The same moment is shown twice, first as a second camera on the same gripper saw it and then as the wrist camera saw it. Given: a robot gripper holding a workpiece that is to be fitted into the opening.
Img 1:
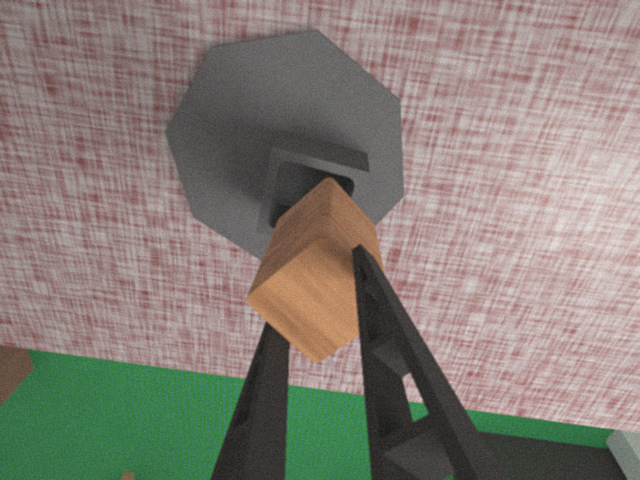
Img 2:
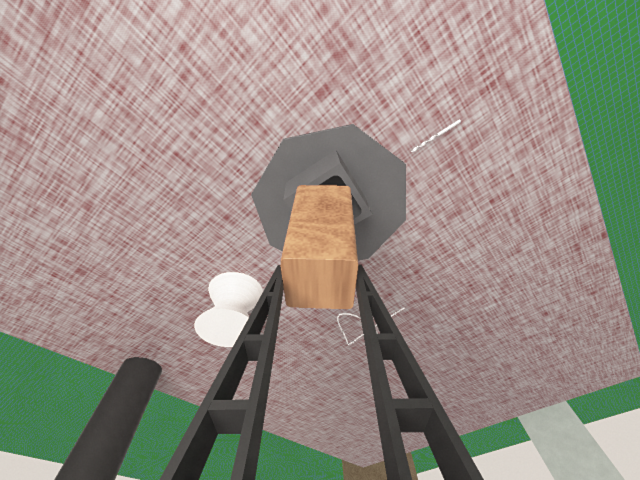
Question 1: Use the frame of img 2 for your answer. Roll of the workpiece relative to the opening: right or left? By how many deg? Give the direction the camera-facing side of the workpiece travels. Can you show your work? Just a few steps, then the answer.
Across its tip, its midline runs from (298, 208) to (349, 209)
Matched to the opening, that would run from (302, 219) to (345, 196)
So it's rolled about 33° right
So: 33° right
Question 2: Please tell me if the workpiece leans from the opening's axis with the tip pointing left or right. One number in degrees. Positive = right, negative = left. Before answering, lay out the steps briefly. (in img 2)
Tip at (323, 208)
50 mm back along its center line: (321, 247)
If it were straight, that would be at (327, 243)
The difference has a component of 7.0 px left
At about 1.47 px/mm, that's 7.0 / 1.47 = 4.8 mm
Its rear end leans asin(4.8 / 50) = 6° that way, so its tip points right
So: 6
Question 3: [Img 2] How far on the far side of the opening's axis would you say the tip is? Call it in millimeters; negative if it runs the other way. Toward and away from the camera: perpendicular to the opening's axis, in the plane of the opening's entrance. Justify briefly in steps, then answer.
Img 2: tip at (323, 208), opening at (329, 207)
Img 1: tip at (326, 225), opening at (309, 203)
Let g be the gap along the axis, d the offset away from img 2's camera, and s the offset to the right in img 2
s ≈ -5.0 mm
In img 2 it looks 0.3 mm out along the axis: 0.47 g + 0.88 d + 0.02 s = 0.3
In img 1 it looks 9.9 mm out along the axis: 0.43 g - 0.42 d + 0.8 s = 9.9
Solving: g = 21.5 mm, d = -11.0 mm
So: -11.0
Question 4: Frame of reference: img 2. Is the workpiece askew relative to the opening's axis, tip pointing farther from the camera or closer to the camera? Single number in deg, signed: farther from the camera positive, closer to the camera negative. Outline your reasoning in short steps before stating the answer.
Tip at (323, 208)
50 mm back along its center line: (321, 247)
If it were straight, that would be at (327, 243)
The difference has a component of 3.3 px farther from the camera
At about 1.19 px/mm, that's 3.3 / 1.19 = 2.8 mm
Its rear end leans asin(2.8 / 50) = 3° that way, so its tip points closer to the camera
So: -3
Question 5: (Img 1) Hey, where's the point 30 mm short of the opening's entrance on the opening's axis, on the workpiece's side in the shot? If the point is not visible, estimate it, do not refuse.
(304, 226)
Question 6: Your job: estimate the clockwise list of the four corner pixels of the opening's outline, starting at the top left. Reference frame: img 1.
(280, 158), (357, 179), (336, 244), (266, 226)
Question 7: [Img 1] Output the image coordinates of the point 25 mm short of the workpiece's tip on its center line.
(324, 242)
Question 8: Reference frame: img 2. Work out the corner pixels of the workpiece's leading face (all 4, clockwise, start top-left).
(296, 184), (351, 185), (347, 229), (299, 228)
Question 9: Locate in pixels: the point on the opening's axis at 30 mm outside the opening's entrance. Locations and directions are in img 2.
(331, 224)
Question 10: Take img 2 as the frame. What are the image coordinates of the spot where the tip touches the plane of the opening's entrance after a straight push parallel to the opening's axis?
(322, 197)
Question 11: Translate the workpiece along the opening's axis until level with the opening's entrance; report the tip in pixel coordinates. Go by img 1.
(328, 209)
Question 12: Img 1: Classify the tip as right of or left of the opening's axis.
Right
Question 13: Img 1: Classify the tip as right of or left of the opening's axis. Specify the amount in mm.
12.1 mm right
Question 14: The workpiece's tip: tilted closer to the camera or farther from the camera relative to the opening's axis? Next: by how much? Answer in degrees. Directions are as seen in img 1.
6° farther
